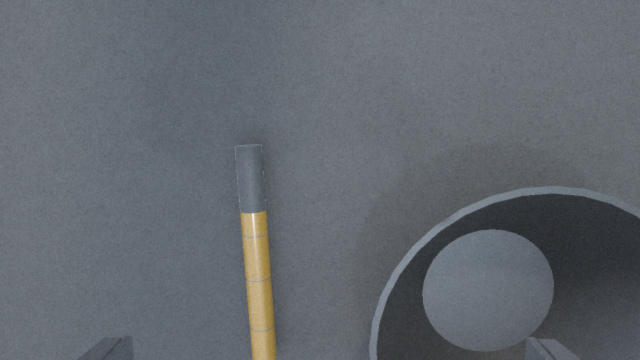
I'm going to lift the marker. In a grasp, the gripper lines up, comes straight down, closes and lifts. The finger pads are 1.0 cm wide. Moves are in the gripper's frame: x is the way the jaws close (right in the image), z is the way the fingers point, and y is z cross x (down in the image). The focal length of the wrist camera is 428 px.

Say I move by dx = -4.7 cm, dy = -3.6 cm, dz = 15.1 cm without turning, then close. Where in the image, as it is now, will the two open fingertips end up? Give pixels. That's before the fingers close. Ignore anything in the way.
[163, 156] and [339, 156]

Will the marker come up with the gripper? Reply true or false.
true

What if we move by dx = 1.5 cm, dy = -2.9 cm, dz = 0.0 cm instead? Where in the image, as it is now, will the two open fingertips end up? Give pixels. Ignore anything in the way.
[179, 251] and [589, 251]
